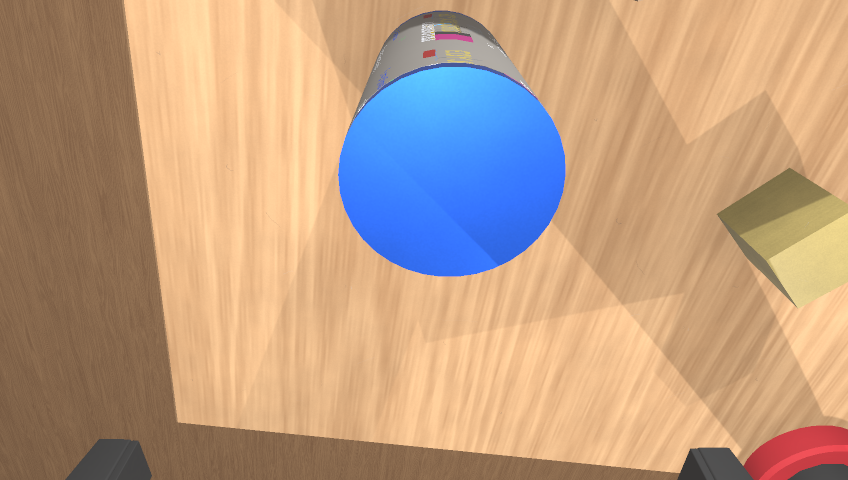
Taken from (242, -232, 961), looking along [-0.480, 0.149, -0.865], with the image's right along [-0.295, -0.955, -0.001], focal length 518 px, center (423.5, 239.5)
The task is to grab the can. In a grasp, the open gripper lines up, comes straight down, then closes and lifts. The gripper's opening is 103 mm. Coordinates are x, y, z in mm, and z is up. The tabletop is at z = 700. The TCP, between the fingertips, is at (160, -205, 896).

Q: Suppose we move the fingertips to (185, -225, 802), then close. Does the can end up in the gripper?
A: Yes.

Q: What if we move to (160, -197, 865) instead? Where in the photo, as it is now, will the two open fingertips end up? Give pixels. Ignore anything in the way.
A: (177, 354) and (596, 361)
